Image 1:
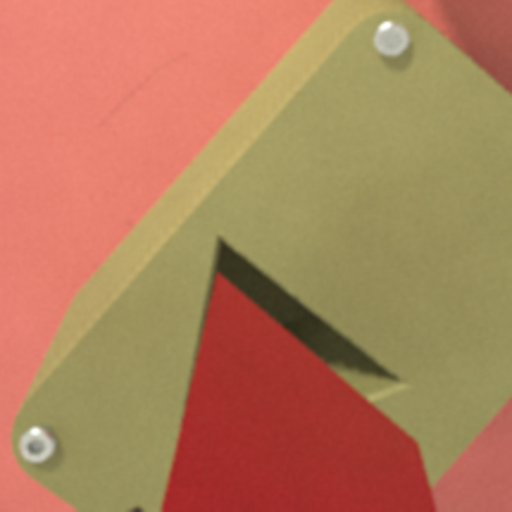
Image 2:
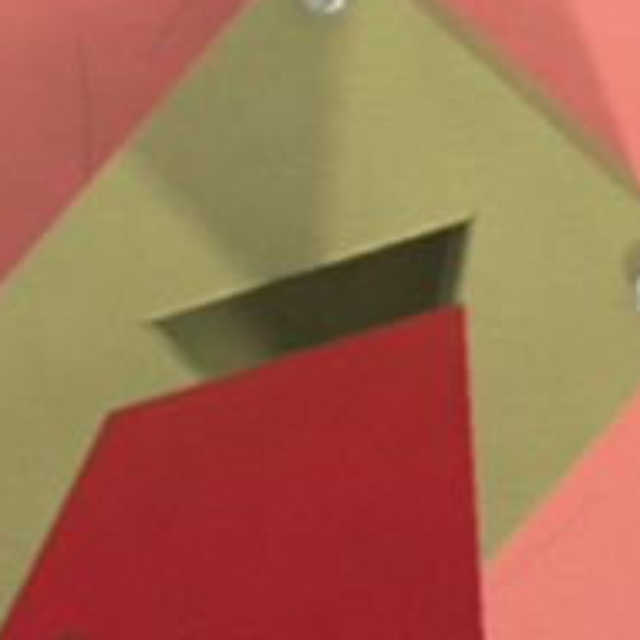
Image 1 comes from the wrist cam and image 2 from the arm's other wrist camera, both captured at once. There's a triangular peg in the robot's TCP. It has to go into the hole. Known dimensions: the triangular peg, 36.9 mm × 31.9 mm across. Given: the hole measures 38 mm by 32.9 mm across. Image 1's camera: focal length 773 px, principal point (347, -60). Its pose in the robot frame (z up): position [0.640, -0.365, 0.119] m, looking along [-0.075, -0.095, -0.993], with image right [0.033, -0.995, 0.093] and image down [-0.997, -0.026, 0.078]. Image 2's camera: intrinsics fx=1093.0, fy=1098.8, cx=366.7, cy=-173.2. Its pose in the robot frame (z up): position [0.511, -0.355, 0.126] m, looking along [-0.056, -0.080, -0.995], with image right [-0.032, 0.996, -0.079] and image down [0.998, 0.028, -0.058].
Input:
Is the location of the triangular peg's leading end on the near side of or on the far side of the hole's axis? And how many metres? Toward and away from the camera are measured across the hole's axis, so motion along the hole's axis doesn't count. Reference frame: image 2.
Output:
far side, 0.0021 m
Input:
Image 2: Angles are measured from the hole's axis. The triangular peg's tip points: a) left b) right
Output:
a
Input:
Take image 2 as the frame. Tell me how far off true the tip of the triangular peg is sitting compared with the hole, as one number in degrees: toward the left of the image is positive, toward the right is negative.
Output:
3°
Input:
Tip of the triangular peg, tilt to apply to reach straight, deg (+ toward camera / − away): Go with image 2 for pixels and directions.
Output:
-6°
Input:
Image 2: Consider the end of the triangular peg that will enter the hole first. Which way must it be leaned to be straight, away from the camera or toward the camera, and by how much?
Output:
Away from the camera, 6°
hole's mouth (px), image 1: (267, 367)
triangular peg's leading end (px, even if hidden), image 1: (267, 414)
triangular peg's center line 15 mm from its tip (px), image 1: (264, 485)
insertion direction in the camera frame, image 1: [-0.09, -0.08, 0.99]
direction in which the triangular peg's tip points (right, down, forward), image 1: [-0.07, 0.04, 1.00]
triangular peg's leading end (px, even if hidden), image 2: (321, 451)
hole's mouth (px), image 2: (338, 368)
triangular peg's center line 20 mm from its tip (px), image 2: (296, 607)
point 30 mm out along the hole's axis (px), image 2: (300, 525)
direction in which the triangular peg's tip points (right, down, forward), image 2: [0.06, -0.06, 1.00]
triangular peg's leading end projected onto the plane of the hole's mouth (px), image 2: (336, 388)
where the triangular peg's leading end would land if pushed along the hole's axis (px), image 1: (268, 354)
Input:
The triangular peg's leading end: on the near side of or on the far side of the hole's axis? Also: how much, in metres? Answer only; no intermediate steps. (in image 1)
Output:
near side, 0.0021 m
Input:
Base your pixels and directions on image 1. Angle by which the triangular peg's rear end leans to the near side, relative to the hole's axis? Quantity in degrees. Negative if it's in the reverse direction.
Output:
7
